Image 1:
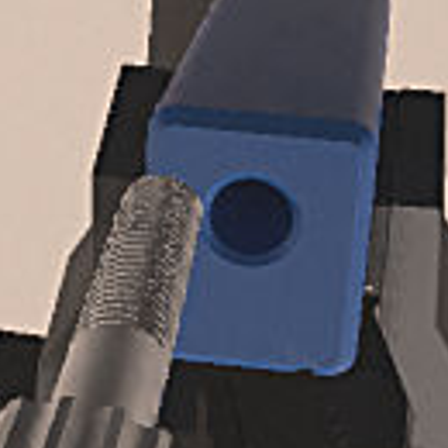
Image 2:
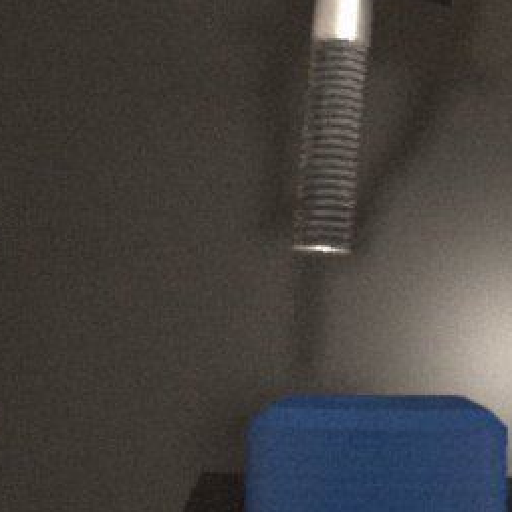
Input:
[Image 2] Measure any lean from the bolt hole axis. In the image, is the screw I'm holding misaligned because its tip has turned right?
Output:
No

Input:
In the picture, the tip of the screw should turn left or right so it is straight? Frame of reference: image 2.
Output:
right

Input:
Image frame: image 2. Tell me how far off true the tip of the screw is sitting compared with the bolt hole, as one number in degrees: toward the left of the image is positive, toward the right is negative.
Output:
3°

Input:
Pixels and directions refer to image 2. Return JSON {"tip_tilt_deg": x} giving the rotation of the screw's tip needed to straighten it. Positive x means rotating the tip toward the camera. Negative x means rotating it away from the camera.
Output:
{"tip_tilt_deg": 2}

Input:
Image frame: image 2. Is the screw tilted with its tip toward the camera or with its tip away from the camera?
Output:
It's tilted 2° with its tip away from the camera.

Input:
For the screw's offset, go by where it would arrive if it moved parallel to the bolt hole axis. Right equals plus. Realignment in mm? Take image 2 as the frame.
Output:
6.4 mm

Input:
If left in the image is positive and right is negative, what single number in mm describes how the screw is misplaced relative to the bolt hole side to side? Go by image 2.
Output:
+6.4 mm

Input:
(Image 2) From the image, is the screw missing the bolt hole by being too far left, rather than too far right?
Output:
Yes

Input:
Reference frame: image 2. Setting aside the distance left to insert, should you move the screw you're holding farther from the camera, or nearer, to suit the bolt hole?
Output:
Nearer

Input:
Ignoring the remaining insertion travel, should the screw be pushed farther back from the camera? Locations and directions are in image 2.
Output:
No.

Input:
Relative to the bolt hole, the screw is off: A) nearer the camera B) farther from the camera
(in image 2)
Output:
B
